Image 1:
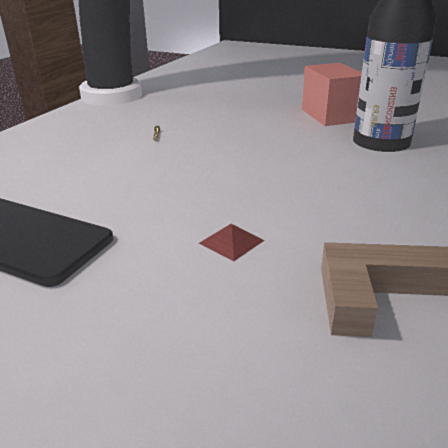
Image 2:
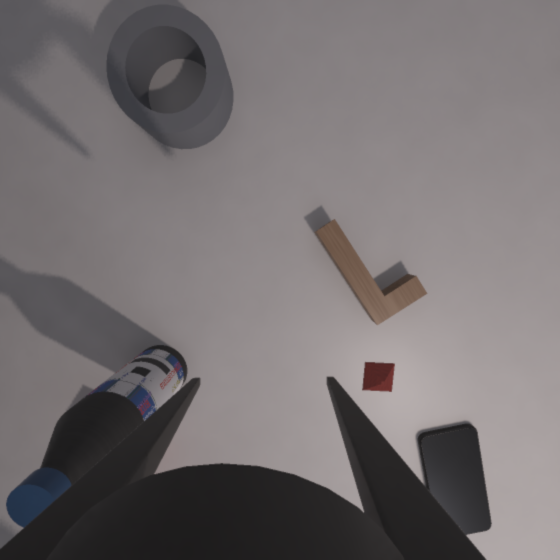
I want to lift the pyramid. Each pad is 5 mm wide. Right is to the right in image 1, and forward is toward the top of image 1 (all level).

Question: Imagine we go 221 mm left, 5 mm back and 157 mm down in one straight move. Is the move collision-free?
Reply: Yes.
